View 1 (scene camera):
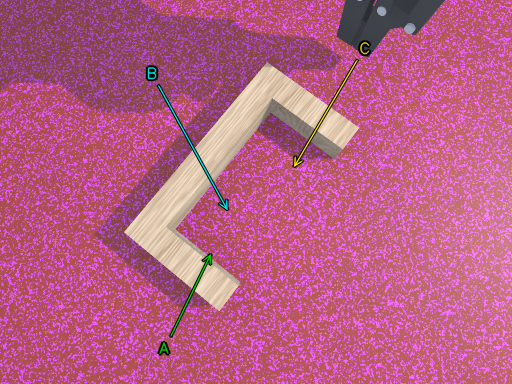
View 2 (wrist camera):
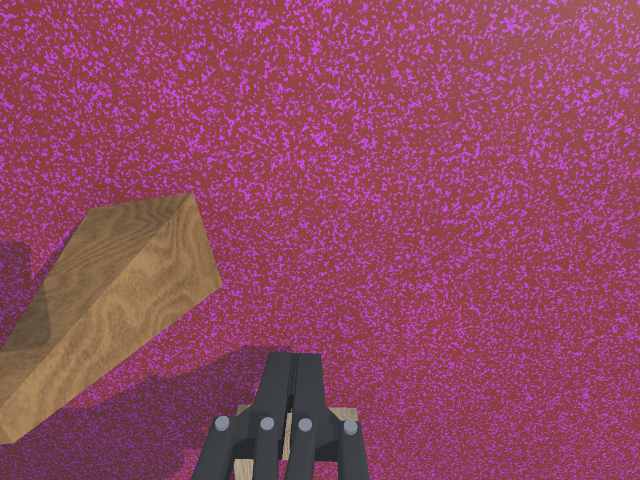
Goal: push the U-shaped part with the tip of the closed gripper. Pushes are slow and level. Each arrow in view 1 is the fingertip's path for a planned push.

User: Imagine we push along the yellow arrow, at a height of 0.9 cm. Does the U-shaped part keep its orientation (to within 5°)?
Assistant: No.
